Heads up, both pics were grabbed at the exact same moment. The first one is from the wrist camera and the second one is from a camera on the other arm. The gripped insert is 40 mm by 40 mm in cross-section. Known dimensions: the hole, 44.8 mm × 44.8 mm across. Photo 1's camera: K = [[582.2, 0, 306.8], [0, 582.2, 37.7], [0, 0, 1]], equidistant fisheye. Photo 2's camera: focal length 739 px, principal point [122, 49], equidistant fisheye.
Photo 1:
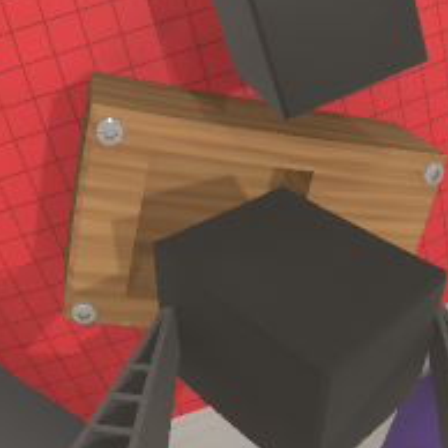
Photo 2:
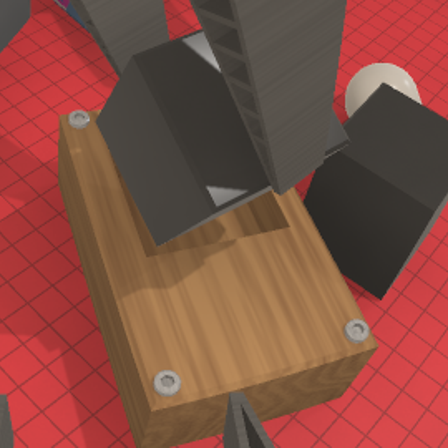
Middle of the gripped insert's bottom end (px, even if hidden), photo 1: [220, 274]
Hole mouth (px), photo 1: [218, 237]
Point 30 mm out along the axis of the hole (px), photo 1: [247, 299]
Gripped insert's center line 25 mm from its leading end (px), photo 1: [290, 325]
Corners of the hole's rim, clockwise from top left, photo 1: [151, 149], [314, 171], [276, 306], [125, 297]
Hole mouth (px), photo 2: [195, 184]
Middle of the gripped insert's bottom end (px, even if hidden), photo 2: [184, 157]
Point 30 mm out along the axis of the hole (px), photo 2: [210, 114]
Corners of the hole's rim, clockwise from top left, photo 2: [105, 142], [235, 122], [290, 226], [146, 257]
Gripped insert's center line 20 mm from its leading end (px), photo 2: [205, 138]
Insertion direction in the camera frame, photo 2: [-0.07, 0.77, 0.64]
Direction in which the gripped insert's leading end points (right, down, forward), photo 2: [-0.20, 0.39, 0.90]
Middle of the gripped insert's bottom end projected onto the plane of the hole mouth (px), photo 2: [179, 183]
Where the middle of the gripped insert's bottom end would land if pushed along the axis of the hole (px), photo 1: [210, 251]
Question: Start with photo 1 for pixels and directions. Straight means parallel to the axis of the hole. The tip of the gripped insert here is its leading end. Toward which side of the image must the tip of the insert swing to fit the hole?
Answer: Right
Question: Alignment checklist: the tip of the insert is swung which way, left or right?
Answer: left
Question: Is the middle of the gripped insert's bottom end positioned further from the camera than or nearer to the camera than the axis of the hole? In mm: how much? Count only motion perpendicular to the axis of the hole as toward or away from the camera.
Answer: 3.4 mm further
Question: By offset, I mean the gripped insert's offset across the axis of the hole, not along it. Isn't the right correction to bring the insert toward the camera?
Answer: Yes
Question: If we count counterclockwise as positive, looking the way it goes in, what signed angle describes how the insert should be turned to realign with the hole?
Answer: -15°
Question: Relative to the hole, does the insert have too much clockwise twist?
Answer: No.
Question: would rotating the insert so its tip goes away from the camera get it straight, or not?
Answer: yes
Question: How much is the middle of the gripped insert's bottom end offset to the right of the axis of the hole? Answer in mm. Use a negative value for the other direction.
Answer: -3.6
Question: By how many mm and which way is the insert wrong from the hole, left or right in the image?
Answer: 3.6 mm left
